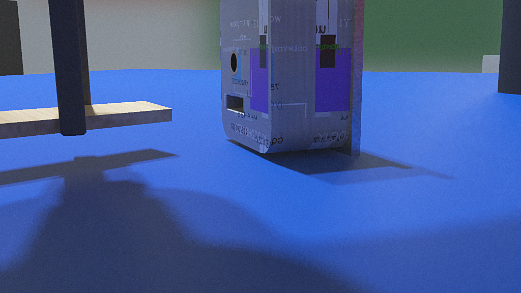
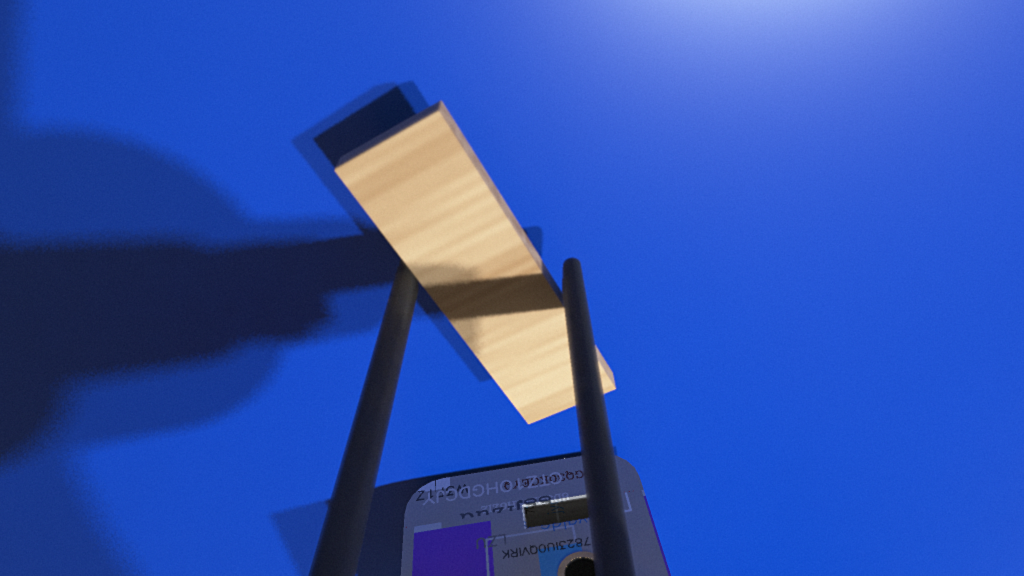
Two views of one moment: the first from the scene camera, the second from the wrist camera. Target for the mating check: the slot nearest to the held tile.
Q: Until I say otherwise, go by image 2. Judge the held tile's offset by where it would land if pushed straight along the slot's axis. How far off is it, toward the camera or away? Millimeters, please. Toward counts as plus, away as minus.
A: -2.2 mm
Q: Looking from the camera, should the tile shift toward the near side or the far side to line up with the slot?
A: Near side
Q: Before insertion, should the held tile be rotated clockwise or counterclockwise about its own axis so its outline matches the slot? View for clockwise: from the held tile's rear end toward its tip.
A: Counterclockwise
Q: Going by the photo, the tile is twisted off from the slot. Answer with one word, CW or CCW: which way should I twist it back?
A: CCW
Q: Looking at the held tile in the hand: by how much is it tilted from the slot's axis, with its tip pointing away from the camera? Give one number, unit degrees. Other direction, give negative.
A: 2
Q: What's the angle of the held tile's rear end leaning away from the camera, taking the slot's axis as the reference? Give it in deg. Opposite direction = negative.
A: -2
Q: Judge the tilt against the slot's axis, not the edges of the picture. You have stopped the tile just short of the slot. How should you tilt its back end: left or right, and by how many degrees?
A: Right, 21°
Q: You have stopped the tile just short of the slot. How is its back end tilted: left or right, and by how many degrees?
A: Left, 21°
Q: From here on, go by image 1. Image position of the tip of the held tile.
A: (158, 110)
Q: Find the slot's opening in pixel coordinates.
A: (234, 103)
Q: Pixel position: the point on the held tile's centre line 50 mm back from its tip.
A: (47, 120)
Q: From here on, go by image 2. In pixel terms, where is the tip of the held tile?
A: (570, 399)
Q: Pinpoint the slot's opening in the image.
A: (570, 509)
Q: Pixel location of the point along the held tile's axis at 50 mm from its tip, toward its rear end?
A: (459, 238)
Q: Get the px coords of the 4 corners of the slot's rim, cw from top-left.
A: (523, 506), (612, 491), (618, 512), (526, 526)
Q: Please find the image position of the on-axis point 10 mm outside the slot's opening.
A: (566, 482)
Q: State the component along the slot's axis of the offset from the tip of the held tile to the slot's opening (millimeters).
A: 35.4 mm
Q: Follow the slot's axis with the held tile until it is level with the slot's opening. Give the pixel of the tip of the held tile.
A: (583, 500)
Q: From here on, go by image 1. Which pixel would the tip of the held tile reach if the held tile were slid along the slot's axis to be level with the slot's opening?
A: (231, 107)
